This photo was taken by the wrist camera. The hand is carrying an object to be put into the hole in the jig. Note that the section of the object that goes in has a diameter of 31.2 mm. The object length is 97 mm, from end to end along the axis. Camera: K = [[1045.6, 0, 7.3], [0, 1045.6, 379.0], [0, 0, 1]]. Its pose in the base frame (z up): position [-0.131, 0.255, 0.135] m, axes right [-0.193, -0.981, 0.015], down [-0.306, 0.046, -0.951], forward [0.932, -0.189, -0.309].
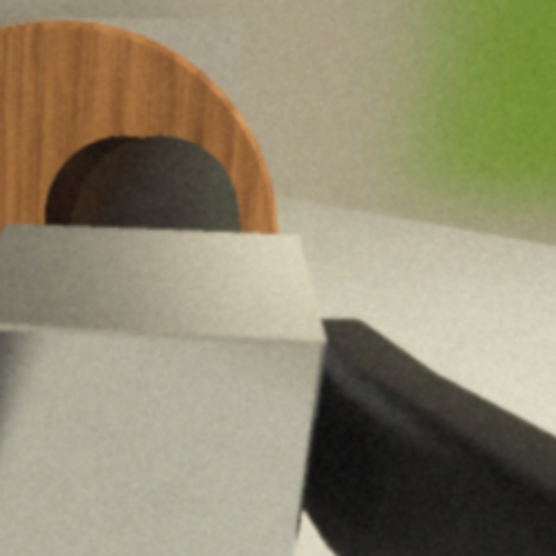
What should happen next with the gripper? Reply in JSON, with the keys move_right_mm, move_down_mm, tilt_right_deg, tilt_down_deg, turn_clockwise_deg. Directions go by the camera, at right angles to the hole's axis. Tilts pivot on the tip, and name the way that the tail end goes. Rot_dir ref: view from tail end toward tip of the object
{"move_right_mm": -4.4, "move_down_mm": 2.0, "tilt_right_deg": 14, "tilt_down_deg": -9, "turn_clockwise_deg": 0}

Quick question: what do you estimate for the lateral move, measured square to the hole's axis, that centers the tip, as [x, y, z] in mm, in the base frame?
[0.5, 4.3, -2.0]

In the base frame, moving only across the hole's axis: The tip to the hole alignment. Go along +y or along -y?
+y

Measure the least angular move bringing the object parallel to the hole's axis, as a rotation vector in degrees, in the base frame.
[1, 9, 13]

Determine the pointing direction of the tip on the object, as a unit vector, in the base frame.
[0.93, -0.34, 0.16]

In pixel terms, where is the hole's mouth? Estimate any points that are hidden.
(120,213)

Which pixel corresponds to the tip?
(156,215)

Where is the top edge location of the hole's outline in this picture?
(123,135)

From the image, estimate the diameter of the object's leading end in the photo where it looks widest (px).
162

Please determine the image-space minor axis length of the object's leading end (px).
153

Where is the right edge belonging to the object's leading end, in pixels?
(238,220)

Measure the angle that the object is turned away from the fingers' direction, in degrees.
12

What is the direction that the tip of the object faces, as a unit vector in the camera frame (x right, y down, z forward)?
[0.16, -0.45, 0.88]

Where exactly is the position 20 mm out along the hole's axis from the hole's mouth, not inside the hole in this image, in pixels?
(139,230)

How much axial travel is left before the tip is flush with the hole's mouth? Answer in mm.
Can't tell exactly when looking along the axis: about 0 to 21 mm. A side view would settle it.

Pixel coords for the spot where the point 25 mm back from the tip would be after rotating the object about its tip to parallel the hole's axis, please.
(188,238)

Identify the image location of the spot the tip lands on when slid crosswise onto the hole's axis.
(134,225)

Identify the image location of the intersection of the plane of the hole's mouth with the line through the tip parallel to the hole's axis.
(141,203)
